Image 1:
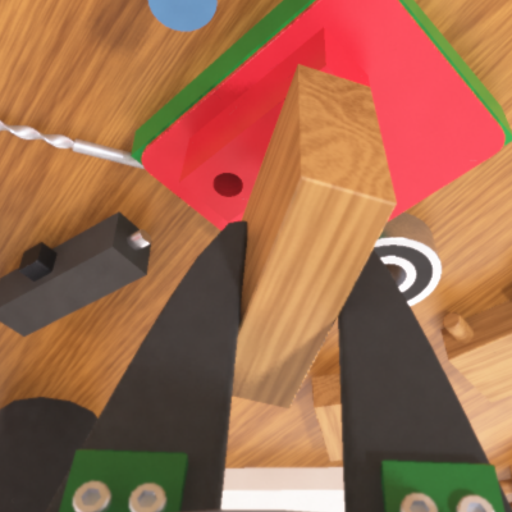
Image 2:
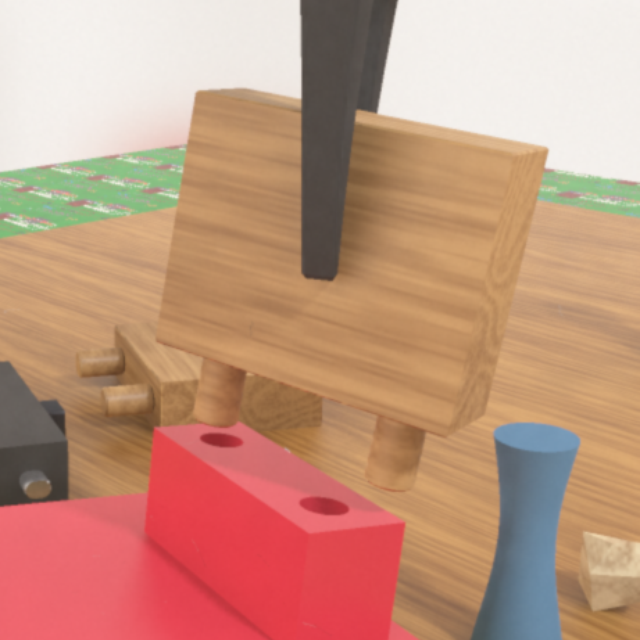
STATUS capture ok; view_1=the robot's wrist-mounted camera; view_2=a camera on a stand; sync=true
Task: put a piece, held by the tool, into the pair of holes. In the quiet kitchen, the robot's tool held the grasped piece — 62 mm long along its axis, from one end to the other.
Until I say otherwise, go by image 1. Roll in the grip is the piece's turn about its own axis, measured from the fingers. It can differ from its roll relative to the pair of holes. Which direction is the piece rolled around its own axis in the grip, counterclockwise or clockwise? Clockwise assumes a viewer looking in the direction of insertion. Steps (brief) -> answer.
Across its leading end, its midline runs from (278, 144) to (307, 153)
Square in the fingers, that would run from (277, 148) to (308, 149)
So it's rolled about 17° clockwise
Final answer: Clockwise

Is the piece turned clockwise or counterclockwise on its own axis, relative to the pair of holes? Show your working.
Across its leading end, its midline runs from (278, 144) to (307, 153)
Matched to the pair of holes, that would run from (282, 138) to (303, 158)
So it's rolled about 29° counterclockwise
Final answer: Counterclockwise

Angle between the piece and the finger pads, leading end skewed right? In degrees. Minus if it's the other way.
-1

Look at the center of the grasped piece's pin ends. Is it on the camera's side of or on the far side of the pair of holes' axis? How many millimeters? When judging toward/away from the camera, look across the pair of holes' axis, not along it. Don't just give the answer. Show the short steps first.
Image 1: leading end at (293, 148), pair of holes at (272, 151)
Image 2: leading end at (298, 450), pair of holes at (269, 471)
Let g be the gap along the axis, d the offset away from image 1's camera, and s the offset to the right in image 1
s ≈ 5.5 mm
In image 1 it looks -0.9 mm out along the axis: 0.56 g + 0.83 d - 0.02 s = -0.9
In image 2 it looks 4.5 mm out along the axis: 0.94 g + 0.05 d - 0.33 s = 4.5
Solving: g = 7.0 mm, d = -5.7 mm
Final answer: Camera's side, 5.7 mm

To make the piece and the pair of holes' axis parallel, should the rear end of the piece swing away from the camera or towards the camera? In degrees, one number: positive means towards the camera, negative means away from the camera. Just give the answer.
-4

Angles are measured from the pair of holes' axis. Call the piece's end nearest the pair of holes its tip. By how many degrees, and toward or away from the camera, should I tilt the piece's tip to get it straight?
4 degrees, toward the camera.
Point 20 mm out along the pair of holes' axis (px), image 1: (270, 194)
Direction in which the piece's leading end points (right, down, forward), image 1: [0.01, -0.59, 0.80]
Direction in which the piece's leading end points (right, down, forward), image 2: [-0.11, 0.95, 0.30]
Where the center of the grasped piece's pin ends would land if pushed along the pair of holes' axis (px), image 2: (293, 485)
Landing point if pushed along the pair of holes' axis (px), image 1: (293, 134)

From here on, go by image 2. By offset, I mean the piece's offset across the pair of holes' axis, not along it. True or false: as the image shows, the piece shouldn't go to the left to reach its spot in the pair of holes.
False

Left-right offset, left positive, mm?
-4.8 mm
